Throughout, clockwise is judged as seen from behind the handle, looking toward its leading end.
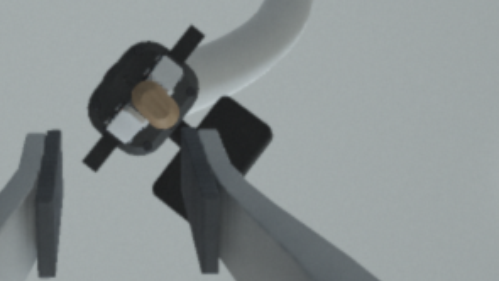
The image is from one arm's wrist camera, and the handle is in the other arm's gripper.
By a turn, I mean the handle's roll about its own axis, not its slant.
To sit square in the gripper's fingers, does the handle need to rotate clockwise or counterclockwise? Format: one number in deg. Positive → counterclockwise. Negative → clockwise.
-8
